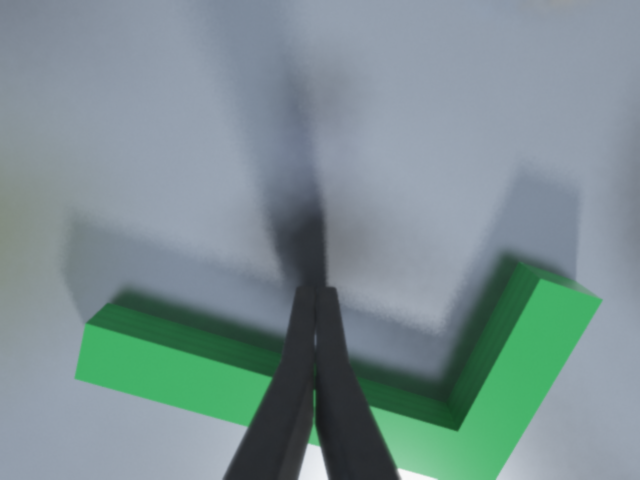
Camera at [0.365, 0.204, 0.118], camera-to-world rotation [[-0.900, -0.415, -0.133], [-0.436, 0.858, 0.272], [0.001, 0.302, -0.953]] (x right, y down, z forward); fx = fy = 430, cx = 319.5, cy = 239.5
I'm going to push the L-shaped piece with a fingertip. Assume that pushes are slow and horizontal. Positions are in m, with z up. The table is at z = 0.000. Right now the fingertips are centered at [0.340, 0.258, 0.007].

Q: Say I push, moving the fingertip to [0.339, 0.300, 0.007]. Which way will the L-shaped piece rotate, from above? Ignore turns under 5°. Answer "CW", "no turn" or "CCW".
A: CCW
